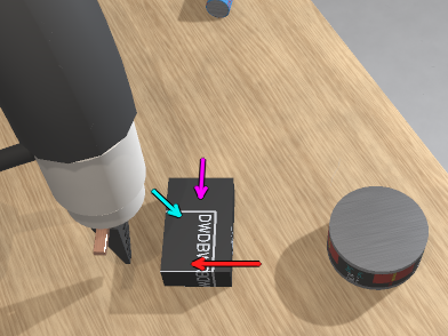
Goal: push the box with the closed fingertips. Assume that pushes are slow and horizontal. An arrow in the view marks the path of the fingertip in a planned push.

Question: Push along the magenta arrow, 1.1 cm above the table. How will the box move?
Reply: It slides along with almost no turn.

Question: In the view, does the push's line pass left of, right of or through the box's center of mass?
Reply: Through it

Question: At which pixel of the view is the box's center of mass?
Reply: (199, 231)
